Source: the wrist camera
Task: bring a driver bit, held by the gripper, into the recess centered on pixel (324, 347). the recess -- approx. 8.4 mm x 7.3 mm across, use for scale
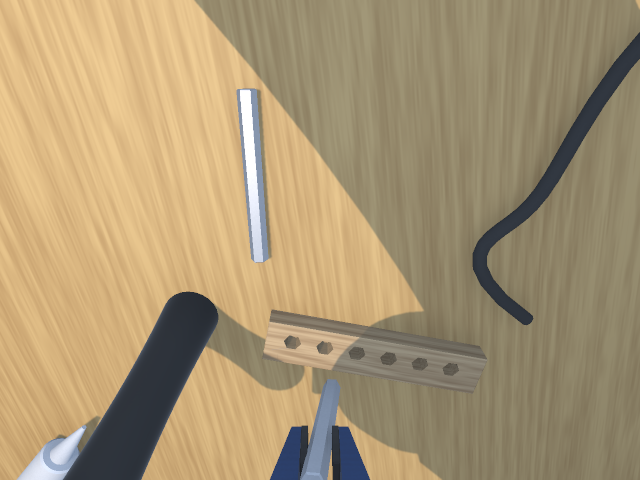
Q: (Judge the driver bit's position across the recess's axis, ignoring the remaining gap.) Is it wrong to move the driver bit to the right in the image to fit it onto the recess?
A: Yes
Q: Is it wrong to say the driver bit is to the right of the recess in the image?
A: No
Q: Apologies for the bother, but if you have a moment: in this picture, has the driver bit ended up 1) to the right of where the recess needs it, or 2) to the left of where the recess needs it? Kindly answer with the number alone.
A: 1
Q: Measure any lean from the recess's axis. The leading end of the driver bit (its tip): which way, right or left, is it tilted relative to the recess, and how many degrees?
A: Right, 5°
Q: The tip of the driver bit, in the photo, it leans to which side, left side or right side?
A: right
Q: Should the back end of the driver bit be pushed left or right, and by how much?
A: Right, 5°
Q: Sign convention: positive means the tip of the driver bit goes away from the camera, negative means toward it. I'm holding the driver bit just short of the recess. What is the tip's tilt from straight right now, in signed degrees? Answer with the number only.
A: 21
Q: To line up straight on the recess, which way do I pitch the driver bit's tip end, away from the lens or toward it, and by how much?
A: Toward the lens, 21°
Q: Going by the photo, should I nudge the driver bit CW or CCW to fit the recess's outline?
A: Nudge it 12° CW.
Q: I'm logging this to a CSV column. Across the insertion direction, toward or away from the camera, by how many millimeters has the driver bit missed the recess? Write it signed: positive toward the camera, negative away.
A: -12.5
